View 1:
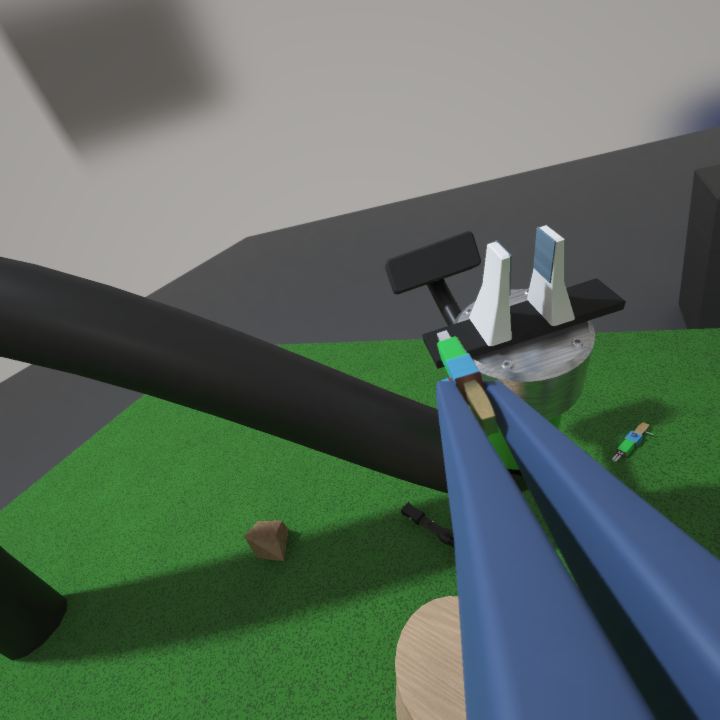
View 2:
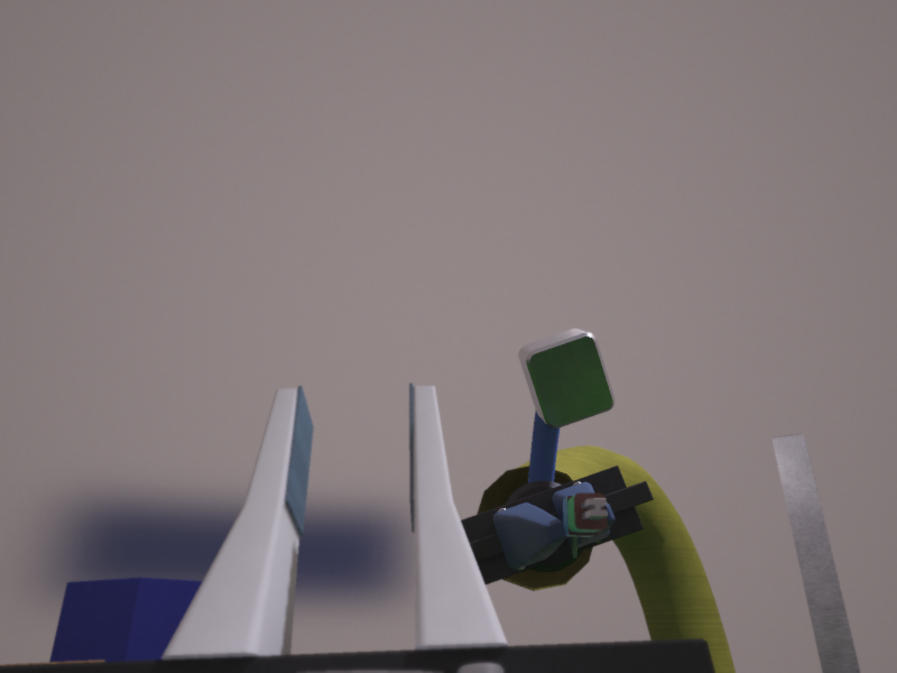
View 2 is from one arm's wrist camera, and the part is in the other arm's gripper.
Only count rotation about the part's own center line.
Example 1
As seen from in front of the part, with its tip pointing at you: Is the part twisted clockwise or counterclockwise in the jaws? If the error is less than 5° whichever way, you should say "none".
Clockwise

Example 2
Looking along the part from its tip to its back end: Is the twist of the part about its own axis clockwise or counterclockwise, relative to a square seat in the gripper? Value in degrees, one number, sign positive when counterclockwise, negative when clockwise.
-19

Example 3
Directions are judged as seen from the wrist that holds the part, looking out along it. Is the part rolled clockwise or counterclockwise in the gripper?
Counterclockwise
